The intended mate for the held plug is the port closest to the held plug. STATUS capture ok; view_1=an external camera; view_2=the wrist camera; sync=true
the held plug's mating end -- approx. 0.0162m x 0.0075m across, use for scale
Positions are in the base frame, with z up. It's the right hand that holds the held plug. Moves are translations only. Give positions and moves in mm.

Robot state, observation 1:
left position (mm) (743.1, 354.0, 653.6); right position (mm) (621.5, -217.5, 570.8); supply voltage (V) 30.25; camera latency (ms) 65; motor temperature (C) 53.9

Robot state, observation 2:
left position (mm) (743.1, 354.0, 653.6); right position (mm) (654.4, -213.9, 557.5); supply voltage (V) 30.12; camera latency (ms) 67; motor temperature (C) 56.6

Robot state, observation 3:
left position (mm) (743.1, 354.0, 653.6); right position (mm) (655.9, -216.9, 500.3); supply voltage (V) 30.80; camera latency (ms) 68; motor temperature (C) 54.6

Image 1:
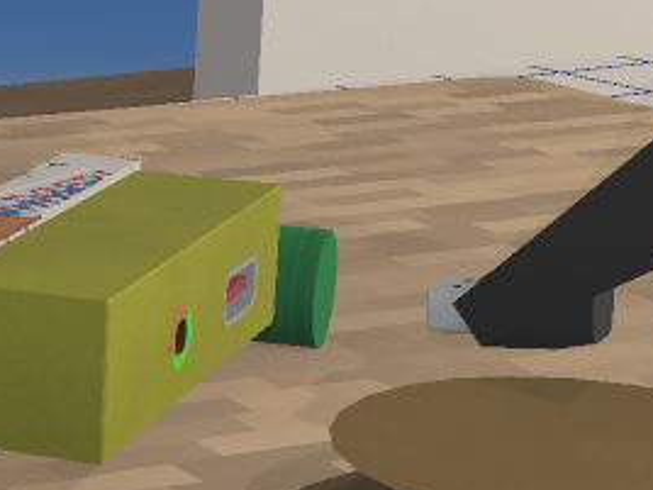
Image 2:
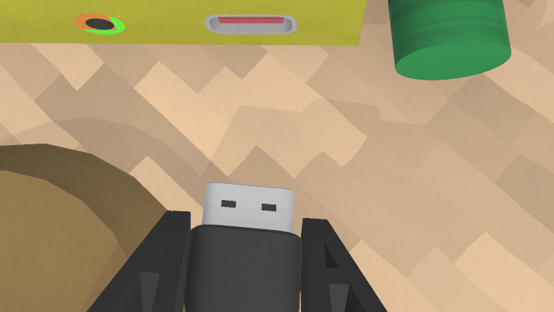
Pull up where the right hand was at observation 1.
(621.5, -217.5, 570.8)

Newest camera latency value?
68 ms

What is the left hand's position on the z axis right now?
653.6 mm

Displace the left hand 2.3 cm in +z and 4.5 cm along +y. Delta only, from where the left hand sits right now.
(0.0, 45.0, 23.0)
